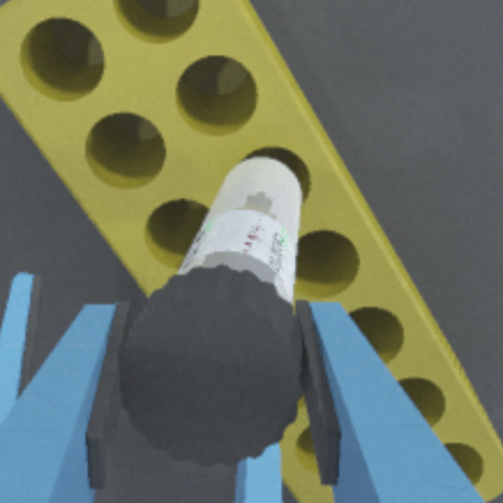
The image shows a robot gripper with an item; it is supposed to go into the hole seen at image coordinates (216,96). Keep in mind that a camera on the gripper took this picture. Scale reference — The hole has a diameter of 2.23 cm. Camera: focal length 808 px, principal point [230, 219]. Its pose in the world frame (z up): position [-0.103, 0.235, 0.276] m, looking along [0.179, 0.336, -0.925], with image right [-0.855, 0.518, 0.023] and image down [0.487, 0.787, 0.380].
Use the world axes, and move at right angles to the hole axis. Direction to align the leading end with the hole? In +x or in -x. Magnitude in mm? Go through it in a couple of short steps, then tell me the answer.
Move right ≈ -9.1 mm, along [-0.91, 0.42, 0.00]
Move away from the camera ≈ -25.2 mm, along [0.42, 0.91, 0.00]
x: -9.1 × -0.91 + -25.2 × 0.42 = -2.3 mm
Answer: -x, 2.3 mm

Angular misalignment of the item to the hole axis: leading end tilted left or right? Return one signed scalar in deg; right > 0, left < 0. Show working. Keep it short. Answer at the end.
Leading end at [261, 195]
50 mm back along its center line: [244, 254]
If it were straight, that would be at [275, 279]
The difference has a component of 27.7 px left
At about 4.79 px/mm, that's 27.7 / 4.79 = 5.8 mm
Its rear end leans asin(5.8 / 50) = 7° that way, so its leading end points right
Answer: 7

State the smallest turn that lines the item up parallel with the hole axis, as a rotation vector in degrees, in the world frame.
[-9, -3, 0]

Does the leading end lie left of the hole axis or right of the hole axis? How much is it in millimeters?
right, 9.1 mm

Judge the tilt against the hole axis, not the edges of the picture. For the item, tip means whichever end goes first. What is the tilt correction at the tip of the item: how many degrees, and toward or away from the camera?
7° toward the camera

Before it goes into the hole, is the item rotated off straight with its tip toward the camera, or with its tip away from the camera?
It's rotated with its tip away from the camera.

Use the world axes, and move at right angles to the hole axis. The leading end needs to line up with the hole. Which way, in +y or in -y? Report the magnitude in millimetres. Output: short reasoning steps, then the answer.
Move right ≈ -9.1 mm, along [-0.91, 0.42, 0.00]
Move away from the camera ≈ -25.2 mm, along [0.42, 0.91, 0.00]
y: -9.1 × 0.42 + -25.2 × 0.91 = -26.8 mm
Answer: -y, 26.8 mm

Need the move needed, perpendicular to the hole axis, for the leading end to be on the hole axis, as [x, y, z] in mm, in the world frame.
[-2.4, -26.7, 0.0]

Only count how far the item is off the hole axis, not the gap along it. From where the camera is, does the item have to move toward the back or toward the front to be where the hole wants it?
front
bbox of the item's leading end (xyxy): [226, 161, 296, 229]
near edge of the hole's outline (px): [211, 55]
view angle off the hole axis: 14°
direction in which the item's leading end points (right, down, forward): [0.11, -0.27, 0.96]

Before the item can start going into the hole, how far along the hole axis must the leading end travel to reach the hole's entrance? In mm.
Hard to tell from nearly end-on: probably 0 to 18 mm. A look from the side would help.
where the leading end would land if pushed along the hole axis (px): [258, 180]
